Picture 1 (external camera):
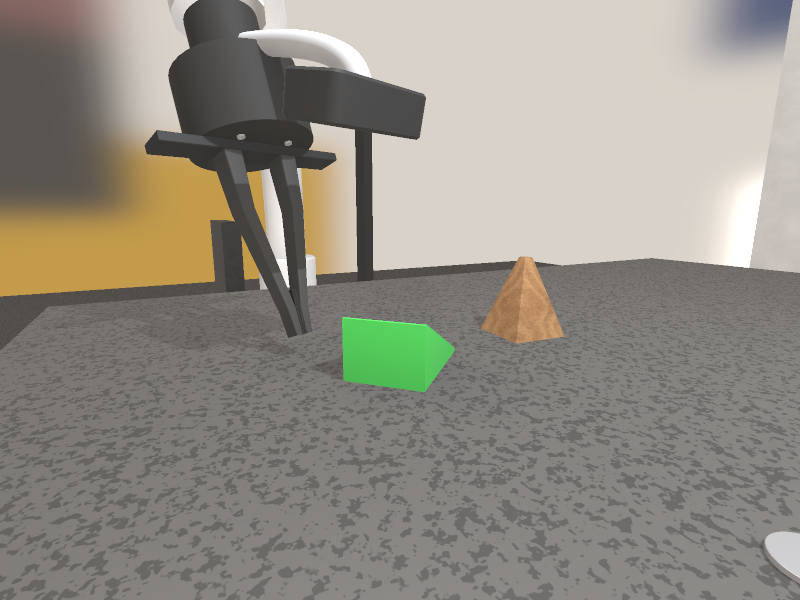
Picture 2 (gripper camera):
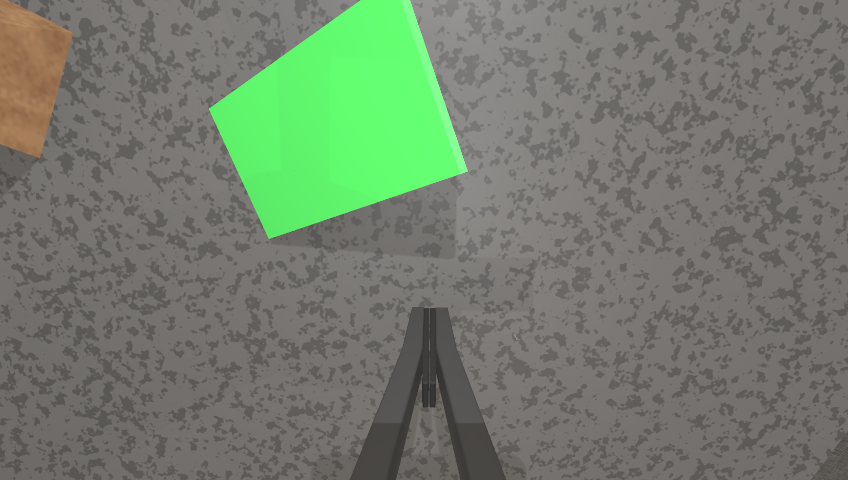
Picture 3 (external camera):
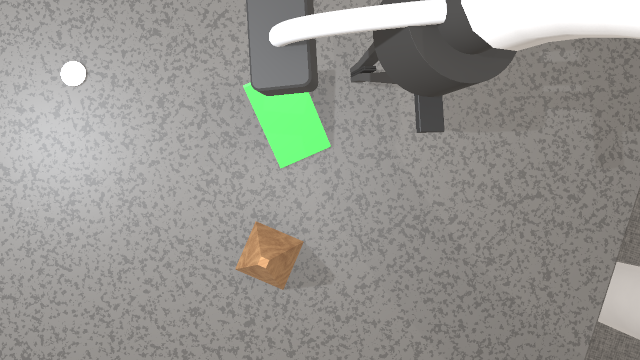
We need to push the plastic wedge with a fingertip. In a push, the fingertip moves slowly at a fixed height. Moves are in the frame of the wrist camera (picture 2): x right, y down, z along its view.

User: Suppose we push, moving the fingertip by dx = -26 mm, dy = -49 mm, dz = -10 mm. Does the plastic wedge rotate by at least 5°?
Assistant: Yes.

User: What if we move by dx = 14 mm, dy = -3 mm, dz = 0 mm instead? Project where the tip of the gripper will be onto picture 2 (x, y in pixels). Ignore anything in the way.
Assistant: (469, 310)

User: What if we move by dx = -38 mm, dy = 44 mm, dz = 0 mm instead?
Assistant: (316, 448)

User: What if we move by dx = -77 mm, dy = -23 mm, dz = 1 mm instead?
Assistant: (205, 251)

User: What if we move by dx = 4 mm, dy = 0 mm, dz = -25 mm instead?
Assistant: (444, 338)
